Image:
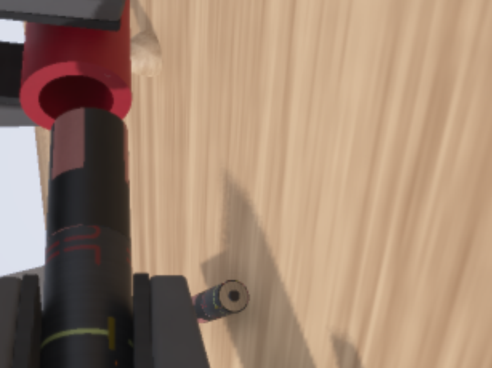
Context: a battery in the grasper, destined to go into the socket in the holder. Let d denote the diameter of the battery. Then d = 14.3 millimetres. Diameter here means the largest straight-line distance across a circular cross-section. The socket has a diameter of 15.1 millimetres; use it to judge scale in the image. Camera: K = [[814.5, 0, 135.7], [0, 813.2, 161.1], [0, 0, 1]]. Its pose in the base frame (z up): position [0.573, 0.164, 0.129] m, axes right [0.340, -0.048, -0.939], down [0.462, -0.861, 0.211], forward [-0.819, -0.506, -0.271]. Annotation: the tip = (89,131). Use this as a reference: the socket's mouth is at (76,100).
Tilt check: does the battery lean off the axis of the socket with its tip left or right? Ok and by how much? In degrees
0 deg
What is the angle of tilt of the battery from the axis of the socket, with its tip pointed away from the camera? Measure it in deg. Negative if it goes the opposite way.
0
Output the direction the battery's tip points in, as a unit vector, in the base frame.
[-0.87, 0.38, -0.31]
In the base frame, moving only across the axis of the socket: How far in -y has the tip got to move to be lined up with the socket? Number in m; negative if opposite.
0.0057
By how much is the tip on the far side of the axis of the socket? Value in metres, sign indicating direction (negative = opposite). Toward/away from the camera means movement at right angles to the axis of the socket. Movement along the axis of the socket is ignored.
-0.0066
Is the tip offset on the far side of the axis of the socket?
no
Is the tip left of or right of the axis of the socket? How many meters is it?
right, 0.0027 m
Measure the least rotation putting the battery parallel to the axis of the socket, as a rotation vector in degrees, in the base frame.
[0, 0, 0]
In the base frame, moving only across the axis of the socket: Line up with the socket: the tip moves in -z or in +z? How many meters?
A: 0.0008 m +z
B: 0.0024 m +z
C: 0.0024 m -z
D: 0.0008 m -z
B
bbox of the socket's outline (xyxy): [38, 74, 113, 124]
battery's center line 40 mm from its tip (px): (87,330)
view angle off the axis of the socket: 49 deg
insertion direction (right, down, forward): [-0.02, -0.80, 0.60]
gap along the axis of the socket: 0.0133 m
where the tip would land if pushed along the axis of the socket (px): (90,78)
